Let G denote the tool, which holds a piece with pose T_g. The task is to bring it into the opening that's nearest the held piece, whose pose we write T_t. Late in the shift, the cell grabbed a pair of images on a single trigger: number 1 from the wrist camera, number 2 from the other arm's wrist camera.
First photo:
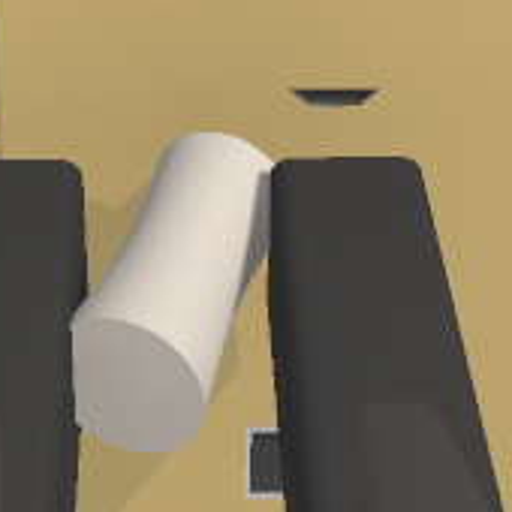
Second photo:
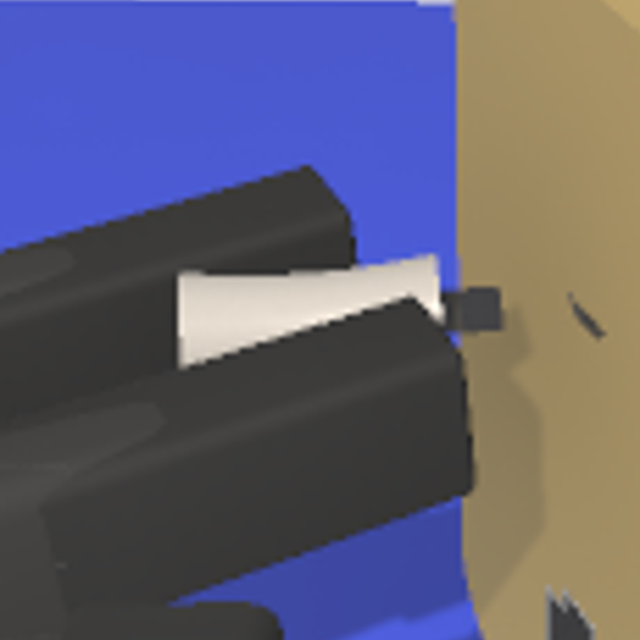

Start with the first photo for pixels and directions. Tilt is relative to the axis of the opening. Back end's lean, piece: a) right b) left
b
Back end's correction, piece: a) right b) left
a
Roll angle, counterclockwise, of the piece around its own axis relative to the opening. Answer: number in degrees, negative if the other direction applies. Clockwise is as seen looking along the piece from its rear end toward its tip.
-14
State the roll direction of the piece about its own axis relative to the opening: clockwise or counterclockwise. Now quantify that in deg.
clockwise, 14 degrees
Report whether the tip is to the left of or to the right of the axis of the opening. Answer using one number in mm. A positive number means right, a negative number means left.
-7.5
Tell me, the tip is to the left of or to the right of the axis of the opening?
left
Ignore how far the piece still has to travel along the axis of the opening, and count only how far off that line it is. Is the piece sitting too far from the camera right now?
Yes
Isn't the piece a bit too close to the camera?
No
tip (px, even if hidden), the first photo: (241, 152)
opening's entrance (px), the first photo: (333, 97)
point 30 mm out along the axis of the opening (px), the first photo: (389, 372)
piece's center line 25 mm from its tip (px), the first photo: (125, 384)
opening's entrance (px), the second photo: (586, 320)
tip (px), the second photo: (501, 310)
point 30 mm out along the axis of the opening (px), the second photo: (218, 417)
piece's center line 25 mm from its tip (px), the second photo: (187, 336)
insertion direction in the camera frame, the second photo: [0.86, -0.20, 0.47]
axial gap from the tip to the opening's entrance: 4.0 mm
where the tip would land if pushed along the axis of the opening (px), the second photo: (546, 299)
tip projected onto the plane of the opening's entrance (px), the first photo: (238, 123)
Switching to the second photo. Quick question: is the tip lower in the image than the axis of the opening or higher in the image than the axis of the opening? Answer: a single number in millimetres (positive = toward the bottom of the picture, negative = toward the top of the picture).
-2.5
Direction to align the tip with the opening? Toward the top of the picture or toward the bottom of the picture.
down
